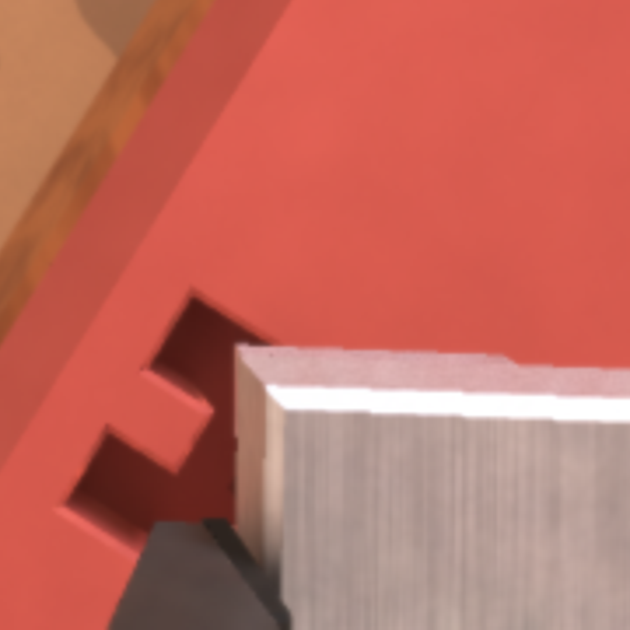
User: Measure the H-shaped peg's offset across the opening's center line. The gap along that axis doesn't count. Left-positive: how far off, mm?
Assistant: -7.3 mm

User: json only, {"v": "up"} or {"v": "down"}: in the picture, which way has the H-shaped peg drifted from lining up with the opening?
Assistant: {"v": "up"}

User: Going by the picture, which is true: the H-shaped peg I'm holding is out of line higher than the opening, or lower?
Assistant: higher

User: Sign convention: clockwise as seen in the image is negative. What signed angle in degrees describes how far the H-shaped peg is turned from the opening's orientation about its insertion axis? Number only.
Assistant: 31

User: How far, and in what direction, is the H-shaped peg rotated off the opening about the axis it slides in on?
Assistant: 31 degrees counterclockwise
